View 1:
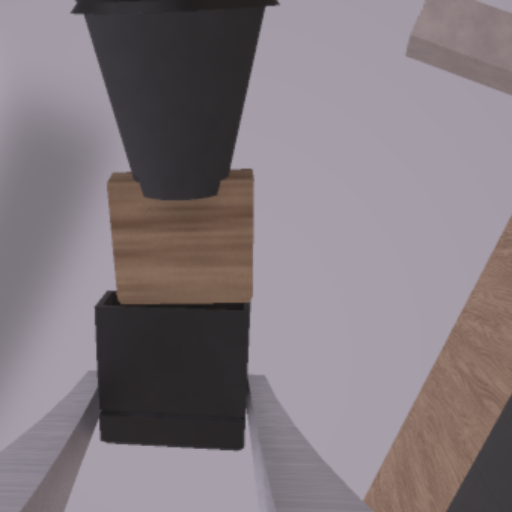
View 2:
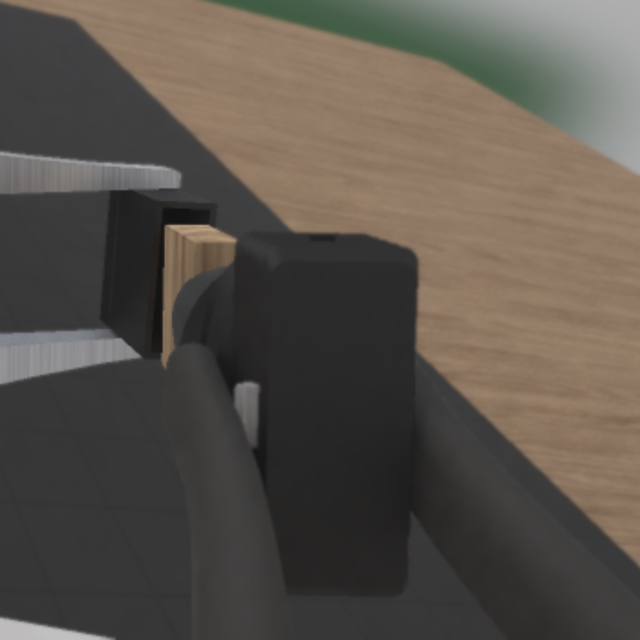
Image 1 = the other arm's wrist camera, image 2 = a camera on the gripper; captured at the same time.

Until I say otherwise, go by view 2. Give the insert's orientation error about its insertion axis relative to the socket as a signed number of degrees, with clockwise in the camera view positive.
-3°

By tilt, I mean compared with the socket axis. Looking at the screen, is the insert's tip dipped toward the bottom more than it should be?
Yes

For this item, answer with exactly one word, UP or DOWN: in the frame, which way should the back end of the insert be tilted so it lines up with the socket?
DOWN

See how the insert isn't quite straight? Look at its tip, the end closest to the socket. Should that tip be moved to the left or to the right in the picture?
Left

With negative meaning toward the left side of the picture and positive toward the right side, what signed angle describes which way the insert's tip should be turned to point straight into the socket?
-8°

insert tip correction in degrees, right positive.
-8

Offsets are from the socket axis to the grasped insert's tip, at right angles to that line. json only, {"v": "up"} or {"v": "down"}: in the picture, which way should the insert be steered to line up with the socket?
{"v": "up"}

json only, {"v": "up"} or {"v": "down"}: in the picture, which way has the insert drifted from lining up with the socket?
{"v": "down"}

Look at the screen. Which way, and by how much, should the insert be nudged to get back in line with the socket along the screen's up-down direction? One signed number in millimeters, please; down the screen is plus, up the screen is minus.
-2.5 mm
